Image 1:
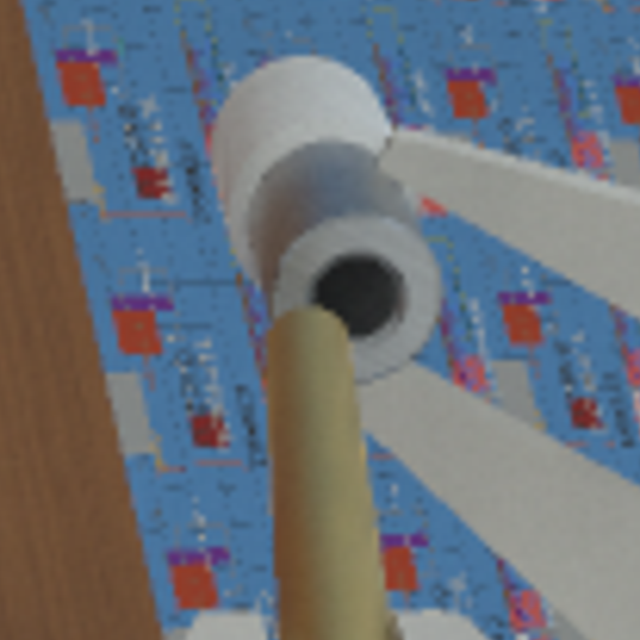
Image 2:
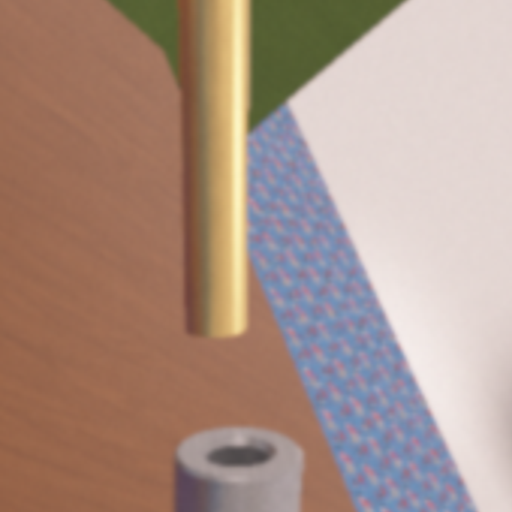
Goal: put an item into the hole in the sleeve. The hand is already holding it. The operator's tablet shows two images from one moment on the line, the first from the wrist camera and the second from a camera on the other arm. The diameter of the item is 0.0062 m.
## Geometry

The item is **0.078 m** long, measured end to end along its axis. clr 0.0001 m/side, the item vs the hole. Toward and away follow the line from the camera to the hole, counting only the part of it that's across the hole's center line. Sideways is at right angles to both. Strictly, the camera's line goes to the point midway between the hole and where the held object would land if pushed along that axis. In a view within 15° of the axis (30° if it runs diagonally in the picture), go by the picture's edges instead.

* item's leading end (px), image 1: [306, 347]
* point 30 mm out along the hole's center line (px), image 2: [249, 138]
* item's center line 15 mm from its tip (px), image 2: [214, 169]
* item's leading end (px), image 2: [215, 328]
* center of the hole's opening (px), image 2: [237, 451]
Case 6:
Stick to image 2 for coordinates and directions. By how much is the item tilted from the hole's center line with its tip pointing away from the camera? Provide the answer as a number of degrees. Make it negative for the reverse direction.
-3
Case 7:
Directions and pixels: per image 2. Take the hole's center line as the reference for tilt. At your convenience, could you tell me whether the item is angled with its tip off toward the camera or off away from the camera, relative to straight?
Toward
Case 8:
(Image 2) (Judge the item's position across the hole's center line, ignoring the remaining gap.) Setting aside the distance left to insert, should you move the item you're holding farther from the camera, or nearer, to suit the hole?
Nearer
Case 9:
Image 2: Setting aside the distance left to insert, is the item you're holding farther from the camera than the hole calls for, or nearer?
Farther
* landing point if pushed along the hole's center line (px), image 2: [212, 435]
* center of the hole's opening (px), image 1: [355, 301]
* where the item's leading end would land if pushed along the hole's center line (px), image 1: [292, 300]
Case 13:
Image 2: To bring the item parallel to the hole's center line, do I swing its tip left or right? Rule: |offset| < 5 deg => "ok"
ok
